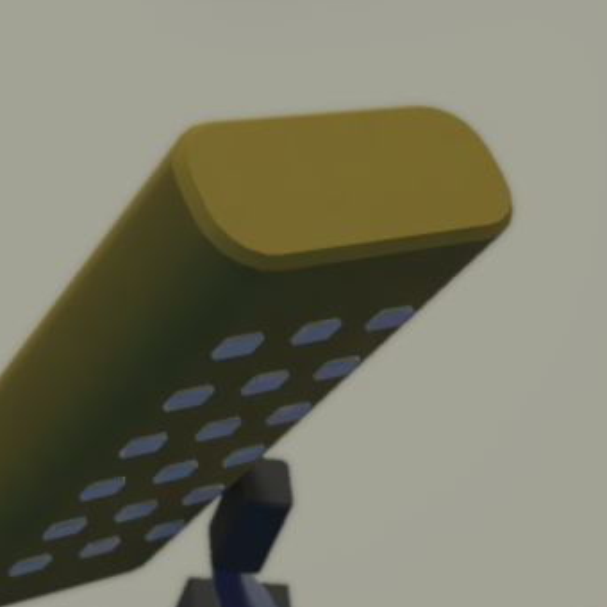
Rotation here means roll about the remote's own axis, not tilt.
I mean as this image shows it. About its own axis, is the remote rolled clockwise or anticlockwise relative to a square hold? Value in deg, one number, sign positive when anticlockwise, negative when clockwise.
24
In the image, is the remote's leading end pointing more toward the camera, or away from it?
Toward
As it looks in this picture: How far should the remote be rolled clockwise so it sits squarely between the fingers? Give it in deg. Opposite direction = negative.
24
